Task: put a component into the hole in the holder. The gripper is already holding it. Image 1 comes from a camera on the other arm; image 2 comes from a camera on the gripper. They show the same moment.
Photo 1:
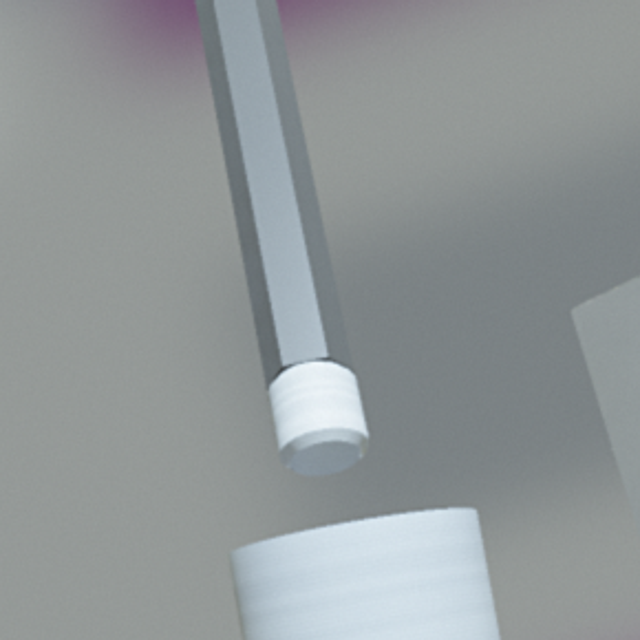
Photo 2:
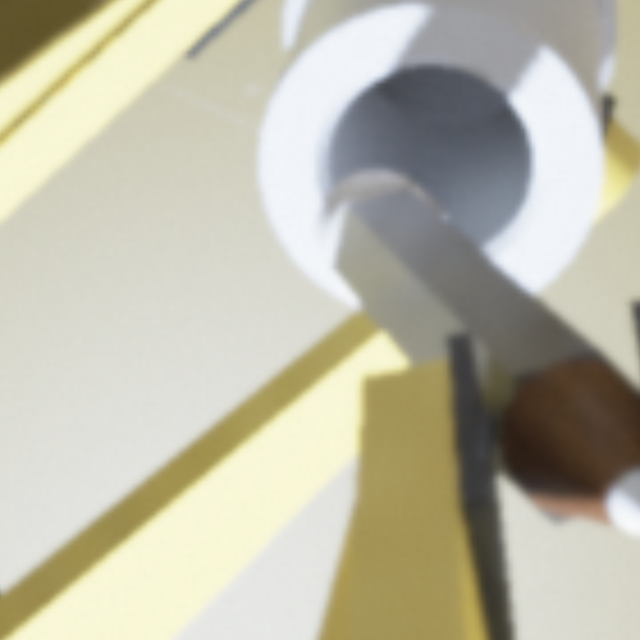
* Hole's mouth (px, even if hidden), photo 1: [352, 533]
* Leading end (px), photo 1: [325, 458]
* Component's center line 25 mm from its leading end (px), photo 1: [287, 263]
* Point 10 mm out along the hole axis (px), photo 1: [336, 444]
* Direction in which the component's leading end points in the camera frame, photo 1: [0.20, 0.91, -0.35]
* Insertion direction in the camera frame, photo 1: [0.18, 0.98, -0.03]
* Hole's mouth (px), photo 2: [430, 167]
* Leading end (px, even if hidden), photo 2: [373, 230]
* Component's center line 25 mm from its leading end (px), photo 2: [423, 281]
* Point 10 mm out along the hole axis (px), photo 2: [423, 214]
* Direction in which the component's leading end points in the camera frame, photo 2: [-0.23, -0.05, 0.97]
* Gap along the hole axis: 8 mm
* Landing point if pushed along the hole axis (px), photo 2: [380, 192]
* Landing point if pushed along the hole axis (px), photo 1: [339, 532]
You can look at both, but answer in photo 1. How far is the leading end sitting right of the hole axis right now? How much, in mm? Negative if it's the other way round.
-1
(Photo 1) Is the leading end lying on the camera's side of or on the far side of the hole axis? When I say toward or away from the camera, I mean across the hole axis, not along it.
Camera's side
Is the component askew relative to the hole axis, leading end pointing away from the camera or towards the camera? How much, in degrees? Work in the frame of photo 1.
19° towards
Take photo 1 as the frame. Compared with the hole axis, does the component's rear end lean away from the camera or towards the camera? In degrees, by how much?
19° away
